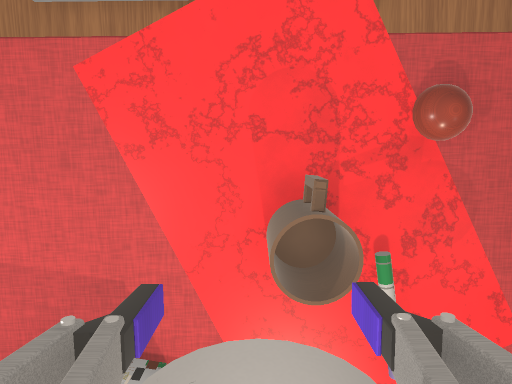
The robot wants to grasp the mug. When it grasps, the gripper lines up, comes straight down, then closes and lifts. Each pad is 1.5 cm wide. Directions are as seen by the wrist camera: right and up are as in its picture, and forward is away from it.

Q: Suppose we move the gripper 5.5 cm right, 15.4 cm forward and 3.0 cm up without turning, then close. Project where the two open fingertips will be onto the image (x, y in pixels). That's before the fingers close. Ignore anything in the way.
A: (269, 213) and (365, 212)

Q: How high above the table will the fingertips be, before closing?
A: 6.0 cm

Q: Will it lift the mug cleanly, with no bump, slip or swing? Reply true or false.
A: true

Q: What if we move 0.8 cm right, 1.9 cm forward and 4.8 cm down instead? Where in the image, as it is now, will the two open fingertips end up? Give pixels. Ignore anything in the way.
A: (190, 381) and (357, 380)

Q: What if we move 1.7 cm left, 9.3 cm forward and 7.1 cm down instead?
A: (173, 358) and (292, 357)

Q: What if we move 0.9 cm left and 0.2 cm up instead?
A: (145, 295) and (332, 293)

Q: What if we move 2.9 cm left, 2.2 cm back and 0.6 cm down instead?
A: (76, 332) and (293, 330)

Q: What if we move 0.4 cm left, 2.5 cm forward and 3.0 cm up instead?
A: (168, 228) and (330, 226)

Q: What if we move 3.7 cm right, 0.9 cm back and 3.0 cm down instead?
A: (244, 373) and (442, 372)

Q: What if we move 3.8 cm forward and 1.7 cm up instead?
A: (181, 249) and (333, 248)

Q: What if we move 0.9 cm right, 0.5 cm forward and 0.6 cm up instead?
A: (184, 282) and (366, 280)
